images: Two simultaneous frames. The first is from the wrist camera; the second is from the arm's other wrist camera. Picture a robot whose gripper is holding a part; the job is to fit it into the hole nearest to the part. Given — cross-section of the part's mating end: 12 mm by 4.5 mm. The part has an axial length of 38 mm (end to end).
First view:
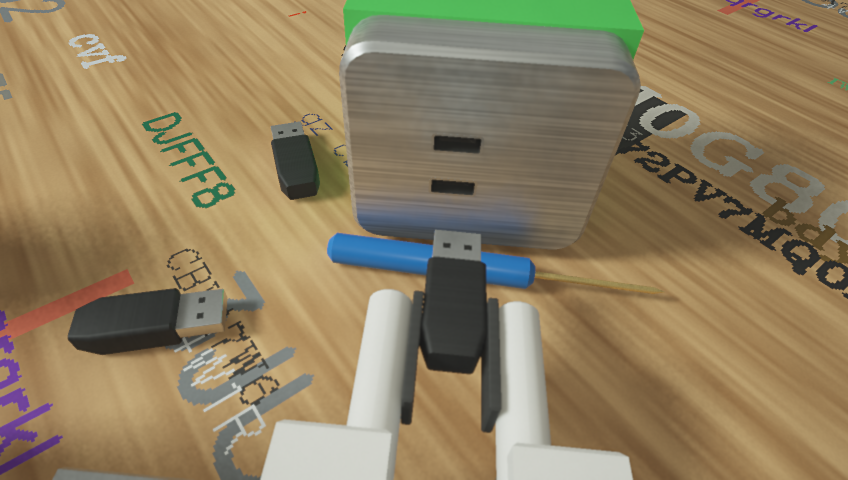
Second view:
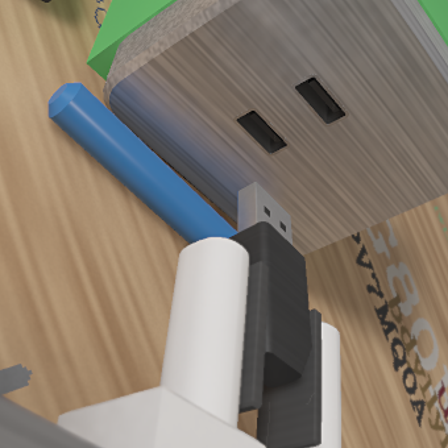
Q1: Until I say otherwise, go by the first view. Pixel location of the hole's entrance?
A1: [452, 187]

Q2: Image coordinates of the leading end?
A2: [457, 237]

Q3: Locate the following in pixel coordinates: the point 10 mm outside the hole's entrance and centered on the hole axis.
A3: [451, 211]

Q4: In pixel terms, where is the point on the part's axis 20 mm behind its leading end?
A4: [454, 296]

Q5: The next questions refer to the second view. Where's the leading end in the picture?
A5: [264, 203]

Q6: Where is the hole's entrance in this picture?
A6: [262, 132]

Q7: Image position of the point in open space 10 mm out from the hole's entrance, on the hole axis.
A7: [260, 164]

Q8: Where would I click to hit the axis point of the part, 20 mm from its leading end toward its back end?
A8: [267, 282]

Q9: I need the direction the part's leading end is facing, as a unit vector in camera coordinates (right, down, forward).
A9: [0.02, -0.70, 0.71]

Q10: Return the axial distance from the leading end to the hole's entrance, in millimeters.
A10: 19

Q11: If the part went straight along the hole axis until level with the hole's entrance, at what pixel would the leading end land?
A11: [267, 137]

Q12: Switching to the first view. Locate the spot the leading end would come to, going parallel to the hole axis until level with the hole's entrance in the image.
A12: [459, 187]

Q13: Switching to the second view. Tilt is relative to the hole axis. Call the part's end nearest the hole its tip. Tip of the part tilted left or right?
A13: Left

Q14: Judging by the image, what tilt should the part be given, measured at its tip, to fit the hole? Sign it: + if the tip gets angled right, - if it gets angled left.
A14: 3°

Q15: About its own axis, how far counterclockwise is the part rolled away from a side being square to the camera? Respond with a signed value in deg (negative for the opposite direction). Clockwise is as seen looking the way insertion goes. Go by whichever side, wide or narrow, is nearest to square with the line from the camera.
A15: 34

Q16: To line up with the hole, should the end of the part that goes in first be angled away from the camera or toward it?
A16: toward

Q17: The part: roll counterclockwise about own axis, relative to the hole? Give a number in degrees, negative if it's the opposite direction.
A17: -1

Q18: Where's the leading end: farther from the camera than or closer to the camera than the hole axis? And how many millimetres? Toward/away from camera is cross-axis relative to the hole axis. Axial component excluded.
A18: 1 mm farther

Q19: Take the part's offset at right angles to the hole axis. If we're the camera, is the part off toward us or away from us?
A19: away from us
